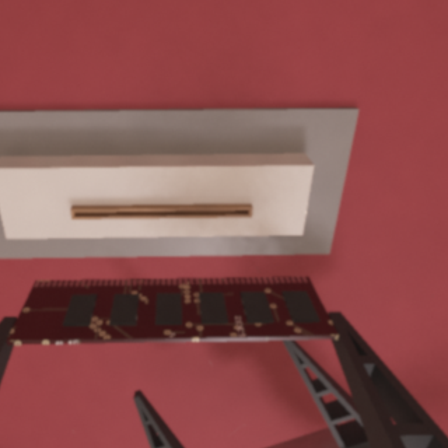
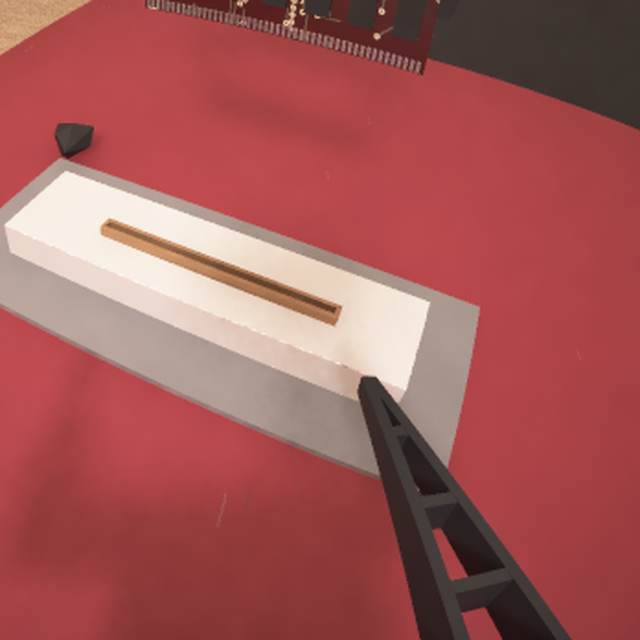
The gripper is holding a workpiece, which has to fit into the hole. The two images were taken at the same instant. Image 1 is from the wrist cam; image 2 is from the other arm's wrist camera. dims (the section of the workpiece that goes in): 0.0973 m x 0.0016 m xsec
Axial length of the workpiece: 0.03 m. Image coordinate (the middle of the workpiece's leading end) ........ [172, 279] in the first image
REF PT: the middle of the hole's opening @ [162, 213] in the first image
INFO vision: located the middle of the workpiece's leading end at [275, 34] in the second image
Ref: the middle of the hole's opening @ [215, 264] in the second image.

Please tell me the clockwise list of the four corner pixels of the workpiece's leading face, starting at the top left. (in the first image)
[42, 279], [301, 276], [301, 279], [43, 283]
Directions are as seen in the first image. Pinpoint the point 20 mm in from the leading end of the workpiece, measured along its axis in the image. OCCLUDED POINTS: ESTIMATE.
[173, 317]
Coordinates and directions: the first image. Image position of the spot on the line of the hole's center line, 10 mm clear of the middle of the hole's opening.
[161, 222]
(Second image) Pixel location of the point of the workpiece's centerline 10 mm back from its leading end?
[279, 5]
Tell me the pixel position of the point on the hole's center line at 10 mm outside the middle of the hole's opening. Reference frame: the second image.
[216, 246]
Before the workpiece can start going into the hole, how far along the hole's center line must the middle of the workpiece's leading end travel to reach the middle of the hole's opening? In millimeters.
87 mm
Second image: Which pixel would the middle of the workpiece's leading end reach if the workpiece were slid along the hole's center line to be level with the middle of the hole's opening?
[251, 234]
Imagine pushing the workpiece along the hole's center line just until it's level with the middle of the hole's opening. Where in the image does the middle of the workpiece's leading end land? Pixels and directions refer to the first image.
[171, 176]
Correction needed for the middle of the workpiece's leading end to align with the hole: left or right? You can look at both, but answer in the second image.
left
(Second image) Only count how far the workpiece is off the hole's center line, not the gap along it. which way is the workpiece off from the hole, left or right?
right
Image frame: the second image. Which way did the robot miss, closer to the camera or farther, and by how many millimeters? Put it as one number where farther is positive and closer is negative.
+20 mm
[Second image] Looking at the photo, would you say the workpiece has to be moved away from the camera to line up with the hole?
No
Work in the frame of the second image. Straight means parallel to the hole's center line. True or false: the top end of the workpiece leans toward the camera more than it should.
False
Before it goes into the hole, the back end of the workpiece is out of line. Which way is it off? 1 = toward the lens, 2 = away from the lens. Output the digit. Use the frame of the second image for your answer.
2
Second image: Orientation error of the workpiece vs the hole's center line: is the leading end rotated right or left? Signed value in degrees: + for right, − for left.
-1
